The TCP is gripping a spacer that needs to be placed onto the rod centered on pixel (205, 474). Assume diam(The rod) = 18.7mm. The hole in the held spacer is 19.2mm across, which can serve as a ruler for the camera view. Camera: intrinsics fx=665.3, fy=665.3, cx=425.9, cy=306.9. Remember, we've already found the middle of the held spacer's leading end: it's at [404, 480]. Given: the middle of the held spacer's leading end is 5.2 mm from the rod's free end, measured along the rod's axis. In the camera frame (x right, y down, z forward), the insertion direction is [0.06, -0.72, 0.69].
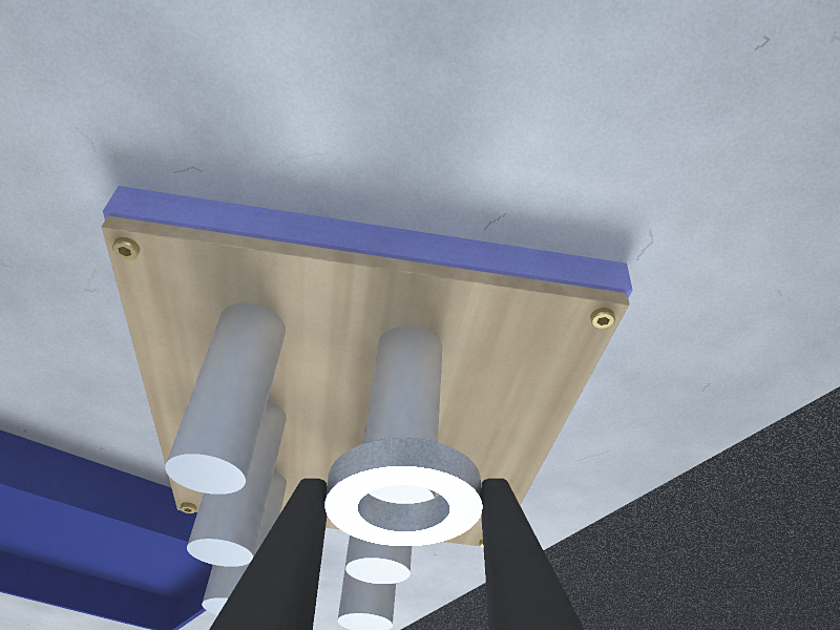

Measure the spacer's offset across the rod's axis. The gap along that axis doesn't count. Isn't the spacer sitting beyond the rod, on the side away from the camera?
No

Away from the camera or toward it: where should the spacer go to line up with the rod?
Away from it

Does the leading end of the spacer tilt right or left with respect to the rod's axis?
left

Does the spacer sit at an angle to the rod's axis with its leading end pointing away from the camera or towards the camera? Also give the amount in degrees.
away, 3°
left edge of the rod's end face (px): [165, 468]
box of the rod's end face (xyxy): [165, 454, 245, 494]
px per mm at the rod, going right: 4.4
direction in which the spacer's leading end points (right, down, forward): [0.00, -0.70, 0.72]
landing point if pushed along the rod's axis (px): [406, 459]
